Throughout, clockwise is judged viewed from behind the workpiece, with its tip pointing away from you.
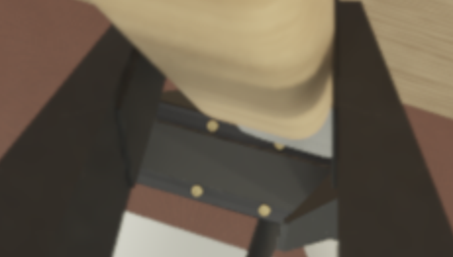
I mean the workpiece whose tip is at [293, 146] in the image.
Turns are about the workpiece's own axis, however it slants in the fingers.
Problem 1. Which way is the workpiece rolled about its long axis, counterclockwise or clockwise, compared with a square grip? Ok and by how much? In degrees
clockwise, 15°
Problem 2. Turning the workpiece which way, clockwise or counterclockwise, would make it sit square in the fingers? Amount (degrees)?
counterclockwise, 15°
